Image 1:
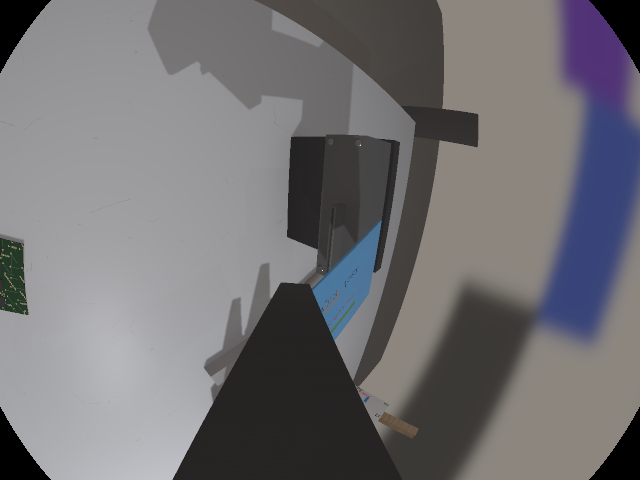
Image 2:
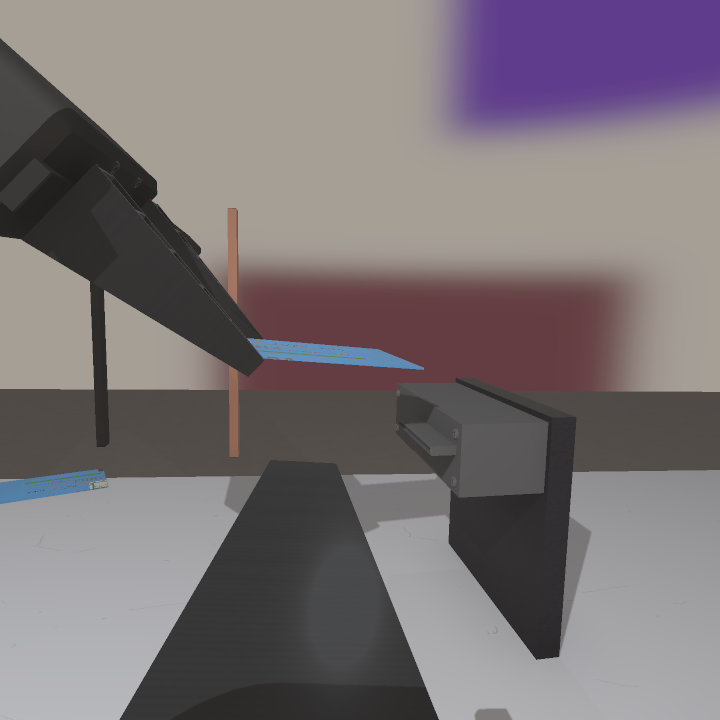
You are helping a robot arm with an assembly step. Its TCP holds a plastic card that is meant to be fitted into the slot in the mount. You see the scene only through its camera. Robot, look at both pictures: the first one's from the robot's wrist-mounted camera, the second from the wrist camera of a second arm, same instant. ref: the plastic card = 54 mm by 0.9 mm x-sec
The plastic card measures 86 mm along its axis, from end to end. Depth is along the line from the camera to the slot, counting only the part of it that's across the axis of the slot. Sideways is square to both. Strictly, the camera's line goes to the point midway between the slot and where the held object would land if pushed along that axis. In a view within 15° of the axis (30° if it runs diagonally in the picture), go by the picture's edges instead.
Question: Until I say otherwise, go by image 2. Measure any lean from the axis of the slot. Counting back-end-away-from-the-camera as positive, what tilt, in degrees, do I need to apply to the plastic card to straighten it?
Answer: 11 degrees

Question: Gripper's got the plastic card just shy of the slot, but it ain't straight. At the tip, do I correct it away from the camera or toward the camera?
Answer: Toward

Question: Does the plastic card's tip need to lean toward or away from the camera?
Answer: It needs to lean toward the camera.

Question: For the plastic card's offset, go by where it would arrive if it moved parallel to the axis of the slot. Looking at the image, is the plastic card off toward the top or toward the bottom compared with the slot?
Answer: It's off toward the top of the image.

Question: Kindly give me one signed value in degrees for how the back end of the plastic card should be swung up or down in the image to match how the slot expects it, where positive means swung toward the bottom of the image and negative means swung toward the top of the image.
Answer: +3°

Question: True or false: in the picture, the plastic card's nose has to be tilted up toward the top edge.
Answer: True

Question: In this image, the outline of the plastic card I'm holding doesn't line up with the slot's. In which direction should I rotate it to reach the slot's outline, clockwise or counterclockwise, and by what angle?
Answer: Counterclockwise, 3°.

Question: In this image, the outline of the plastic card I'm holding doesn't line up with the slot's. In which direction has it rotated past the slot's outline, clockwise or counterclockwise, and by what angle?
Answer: Clockwise, 3°.

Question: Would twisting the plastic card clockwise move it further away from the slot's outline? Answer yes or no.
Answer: Yes
